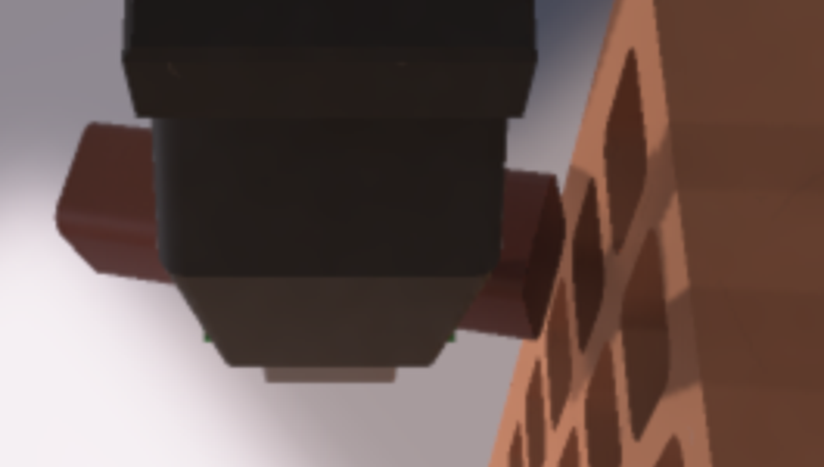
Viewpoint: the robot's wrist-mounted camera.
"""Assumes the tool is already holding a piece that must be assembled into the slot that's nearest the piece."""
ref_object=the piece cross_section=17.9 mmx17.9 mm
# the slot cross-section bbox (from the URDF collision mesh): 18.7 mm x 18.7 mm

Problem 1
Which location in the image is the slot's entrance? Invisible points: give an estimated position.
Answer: (586, 267)
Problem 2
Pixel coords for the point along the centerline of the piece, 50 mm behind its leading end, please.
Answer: (201, 213)
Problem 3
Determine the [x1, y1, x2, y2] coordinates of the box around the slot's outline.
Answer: [569, 164, 606, 365]
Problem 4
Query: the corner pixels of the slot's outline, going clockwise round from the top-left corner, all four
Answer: (594, 164), (606, 291), (579, 365), (569, 246)
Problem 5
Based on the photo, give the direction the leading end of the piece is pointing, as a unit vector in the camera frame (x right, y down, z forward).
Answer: [0.93, 0.18, -0.33]
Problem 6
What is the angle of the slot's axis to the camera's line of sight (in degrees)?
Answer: 79°
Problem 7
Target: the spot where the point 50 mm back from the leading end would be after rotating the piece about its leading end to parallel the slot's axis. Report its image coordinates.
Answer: (161, 259)
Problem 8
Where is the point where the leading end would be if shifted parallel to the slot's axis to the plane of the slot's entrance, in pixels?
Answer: (587, 259)
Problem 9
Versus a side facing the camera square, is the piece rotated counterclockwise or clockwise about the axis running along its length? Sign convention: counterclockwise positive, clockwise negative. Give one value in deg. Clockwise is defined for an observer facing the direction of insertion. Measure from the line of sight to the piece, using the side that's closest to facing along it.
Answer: 25
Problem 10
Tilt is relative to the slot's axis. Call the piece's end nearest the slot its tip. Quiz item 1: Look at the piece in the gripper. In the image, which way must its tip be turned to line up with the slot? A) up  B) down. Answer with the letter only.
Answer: A
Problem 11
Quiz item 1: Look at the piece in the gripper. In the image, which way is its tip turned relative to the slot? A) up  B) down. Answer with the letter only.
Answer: B
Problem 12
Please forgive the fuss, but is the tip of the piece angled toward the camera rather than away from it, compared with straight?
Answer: Yes
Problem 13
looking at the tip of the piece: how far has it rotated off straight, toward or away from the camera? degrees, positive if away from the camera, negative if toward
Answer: -21°
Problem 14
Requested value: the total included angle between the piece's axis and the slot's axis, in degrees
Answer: 22°
